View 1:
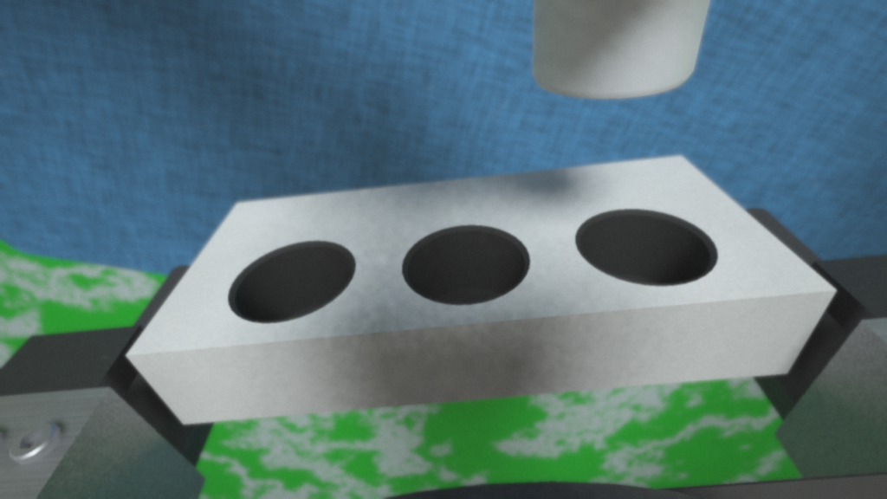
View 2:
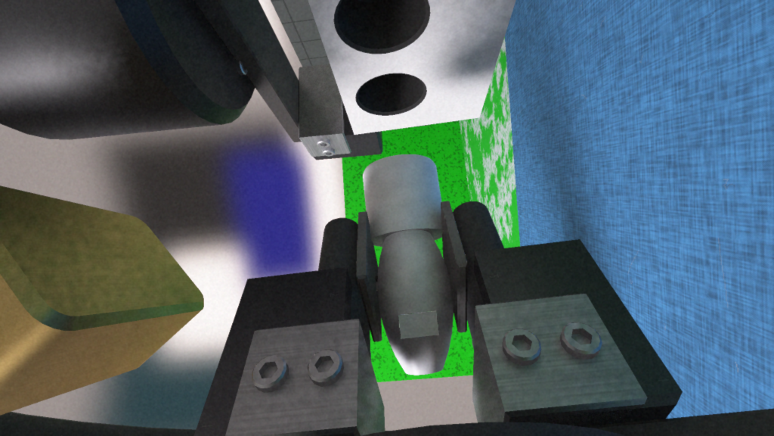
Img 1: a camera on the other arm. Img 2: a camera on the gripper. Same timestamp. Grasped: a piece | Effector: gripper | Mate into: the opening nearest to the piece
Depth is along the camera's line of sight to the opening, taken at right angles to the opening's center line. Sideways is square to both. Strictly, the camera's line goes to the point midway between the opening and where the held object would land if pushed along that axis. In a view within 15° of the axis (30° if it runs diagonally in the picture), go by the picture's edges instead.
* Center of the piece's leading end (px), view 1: (607, 75)
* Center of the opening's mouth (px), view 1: (642, 242)
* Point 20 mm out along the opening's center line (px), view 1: (667, 128)
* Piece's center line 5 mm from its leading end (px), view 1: (612, 33)
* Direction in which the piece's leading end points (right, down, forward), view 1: [0.10, 0.80, 0.59]
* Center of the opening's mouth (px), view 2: (391, 96)
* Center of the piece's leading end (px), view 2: (399, 169)
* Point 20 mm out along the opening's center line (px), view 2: (398, 155)
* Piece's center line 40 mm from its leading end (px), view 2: (418, 327)
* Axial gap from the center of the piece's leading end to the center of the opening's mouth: 28 mm
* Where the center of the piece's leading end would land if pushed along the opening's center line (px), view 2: (387, 77)
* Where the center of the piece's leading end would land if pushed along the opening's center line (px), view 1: (587, 249)
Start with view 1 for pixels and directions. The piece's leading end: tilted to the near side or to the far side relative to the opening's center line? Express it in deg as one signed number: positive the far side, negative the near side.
0
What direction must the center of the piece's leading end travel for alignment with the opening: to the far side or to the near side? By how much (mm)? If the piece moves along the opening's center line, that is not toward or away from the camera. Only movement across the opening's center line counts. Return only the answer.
Far side, 4 mm
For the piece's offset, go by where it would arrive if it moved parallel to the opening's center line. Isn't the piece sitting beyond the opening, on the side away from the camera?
No
